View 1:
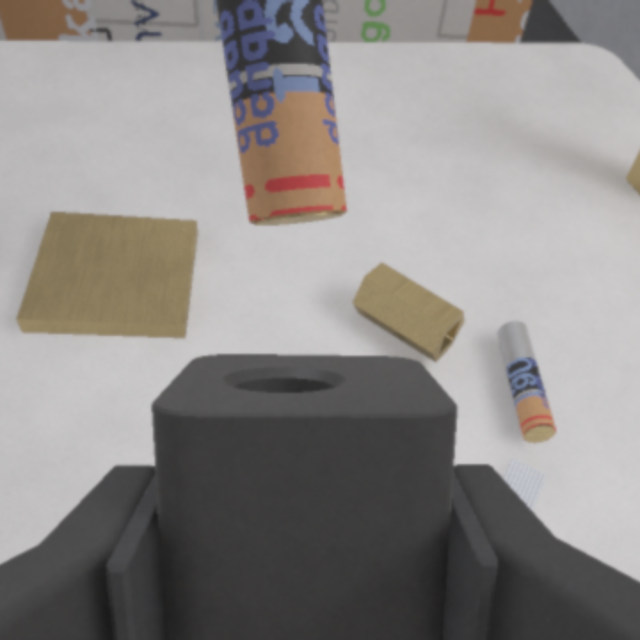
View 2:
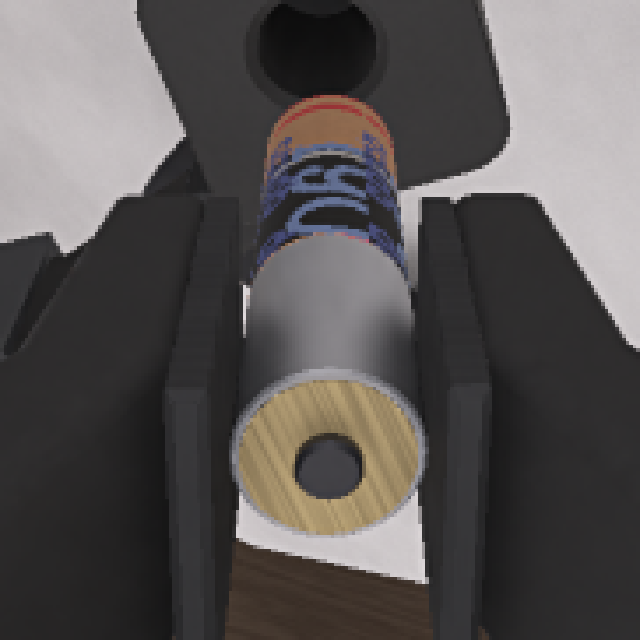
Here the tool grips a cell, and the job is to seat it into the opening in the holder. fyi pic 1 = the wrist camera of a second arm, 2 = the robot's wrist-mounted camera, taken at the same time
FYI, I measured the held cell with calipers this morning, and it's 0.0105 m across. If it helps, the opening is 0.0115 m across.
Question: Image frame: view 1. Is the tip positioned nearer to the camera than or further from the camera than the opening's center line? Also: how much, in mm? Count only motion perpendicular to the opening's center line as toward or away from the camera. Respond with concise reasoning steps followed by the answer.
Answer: View 1: tip at [298, 220], opening at [284, 378]
View 2: tip at [330, 152], opening at [317, 52]
Let g be the gap along the axis, d the offset away from view 1's camera, and s the offset to the right in view 1
s ≈ 1.5 mm
In view 1 it looks 16.9 mm out along the axis: 0.98 g + 0.21 d = 16.9
In view 2 it looks 1.5 mm across the axis (right is positive): 0.93 d + 0.37 s = 1.5
Solving: g = 17.0 mm, d = 1.0 mm
Final answer: 1.0 mm further
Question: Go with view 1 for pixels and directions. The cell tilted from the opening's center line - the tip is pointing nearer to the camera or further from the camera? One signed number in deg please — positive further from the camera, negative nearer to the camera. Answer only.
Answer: -3
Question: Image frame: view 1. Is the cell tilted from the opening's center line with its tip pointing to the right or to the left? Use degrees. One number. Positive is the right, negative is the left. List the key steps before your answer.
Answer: Tip at [298, 220]
20 mm back along its center line: [271, 12]
If it were straight, that would be at [298, 8]
The difference has a component of 27.9 px to the left
At about 10.21 px/mm, that's 27.9 / 10.21 = 2.7 mm
Its back end leans asin(2.7 / 20) = 8° that way, so its tip points to the right
Final answer: 8
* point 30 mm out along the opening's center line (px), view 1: [283, 83]
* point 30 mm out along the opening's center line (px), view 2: [310, 225]
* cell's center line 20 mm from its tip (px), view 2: [330, 257]
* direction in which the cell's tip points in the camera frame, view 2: [-0.08, -0.34, 0.94]
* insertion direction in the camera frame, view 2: [-0.07, -0.48, 0.88]
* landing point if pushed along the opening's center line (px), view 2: [331, 63]
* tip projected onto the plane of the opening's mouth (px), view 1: [298, 377]
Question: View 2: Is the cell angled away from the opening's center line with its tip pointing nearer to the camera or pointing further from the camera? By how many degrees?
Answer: 8° further
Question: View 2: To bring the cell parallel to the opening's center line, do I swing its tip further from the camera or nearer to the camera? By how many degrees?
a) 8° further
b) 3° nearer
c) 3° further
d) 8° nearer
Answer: d
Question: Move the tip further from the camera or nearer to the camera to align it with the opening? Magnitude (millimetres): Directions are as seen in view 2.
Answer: 1.1 mm nearer
